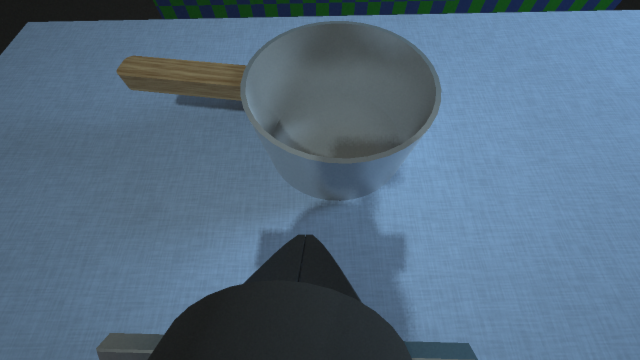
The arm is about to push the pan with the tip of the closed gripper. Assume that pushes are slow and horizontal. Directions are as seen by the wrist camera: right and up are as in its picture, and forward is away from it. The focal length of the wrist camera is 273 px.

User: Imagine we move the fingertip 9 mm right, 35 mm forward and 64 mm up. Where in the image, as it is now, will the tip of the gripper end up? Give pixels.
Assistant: (322, 133)

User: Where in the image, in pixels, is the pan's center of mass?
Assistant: (330, 120)

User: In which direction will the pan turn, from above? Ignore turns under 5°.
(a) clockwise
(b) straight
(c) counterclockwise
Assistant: b

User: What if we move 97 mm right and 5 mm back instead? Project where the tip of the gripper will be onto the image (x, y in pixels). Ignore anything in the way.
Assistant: (490, 241)

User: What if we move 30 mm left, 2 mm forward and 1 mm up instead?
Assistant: (251, 236)

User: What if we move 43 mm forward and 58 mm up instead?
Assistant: (309, 143)

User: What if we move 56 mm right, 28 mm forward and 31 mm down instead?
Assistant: (393, 277)

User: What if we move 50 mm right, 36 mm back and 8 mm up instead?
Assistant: (422, 239)

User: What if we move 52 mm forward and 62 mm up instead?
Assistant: (309, 140)

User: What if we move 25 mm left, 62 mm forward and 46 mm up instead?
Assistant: (277, 162)

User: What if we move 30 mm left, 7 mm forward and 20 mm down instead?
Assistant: (254, 271)
